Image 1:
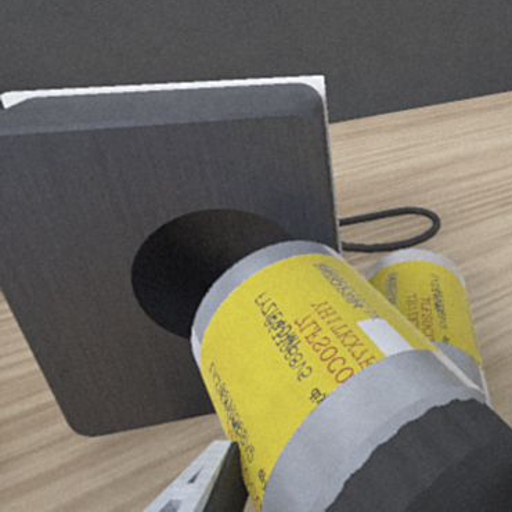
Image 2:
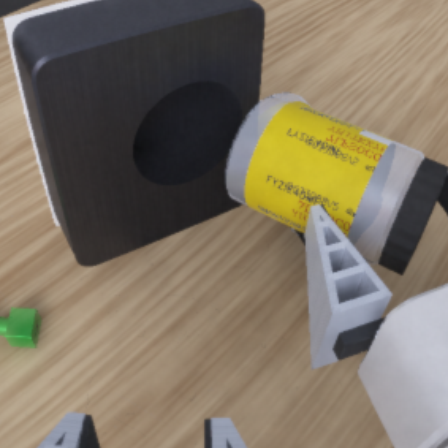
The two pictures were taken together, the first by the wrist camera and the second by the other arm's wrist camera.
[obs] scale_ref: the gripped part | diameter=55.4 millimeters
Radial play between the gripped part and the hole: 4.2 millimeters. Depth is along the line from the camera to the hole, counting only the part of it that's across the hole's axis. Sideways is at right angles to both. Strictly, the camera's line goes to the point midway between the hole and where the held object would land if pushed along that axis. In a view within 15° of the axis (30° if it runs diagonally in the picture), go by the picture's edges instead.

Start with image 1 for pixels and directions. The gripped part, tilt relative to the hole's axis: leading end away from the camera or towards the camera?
Away

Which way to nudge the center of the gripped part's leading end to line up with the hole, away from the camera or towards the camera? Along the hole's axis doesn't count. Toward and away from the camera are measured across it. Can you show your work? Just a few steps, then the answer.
Image 1: leading end at [278, 311], hole at [225, 280]
Image 2: leading end at [254, 146], hole at [189, 136]
Let g be the gap along the axis, d the offset away from image 1's camera, and s the offset to the right in image 1
s ≈ 20.3 mm
In image 1 it looks 7.2 mm out along the axis: 0.61 g + 0.79 d - 0.07 s = 7.2
In image 2 it looks 20.4 mm across the axis (right is positive): -0.74 d + 0.67 s = 20.4
Solving: g = 26.0 mm, d = -9.2 mm
=> Away
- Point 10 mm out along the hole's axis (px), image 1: [220, 297]
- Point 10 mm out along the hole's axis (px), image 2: [199, 146]
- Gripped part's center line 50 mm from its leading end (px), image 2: [345, 186]
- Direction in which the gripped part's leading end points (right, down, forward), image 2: [-0.81, -0.36, 0.46]
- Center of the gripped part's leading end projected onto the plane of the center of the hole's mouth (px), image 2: [226, 119]
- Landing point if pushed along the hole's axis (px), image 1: [283, 267]

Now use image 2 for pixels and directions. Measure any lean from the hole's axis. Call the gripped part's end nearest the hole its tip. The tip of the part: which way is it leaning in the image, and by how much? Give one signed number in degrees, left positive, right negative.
21°

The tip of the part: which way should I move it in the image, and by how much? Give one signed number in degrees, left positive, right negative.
-21°
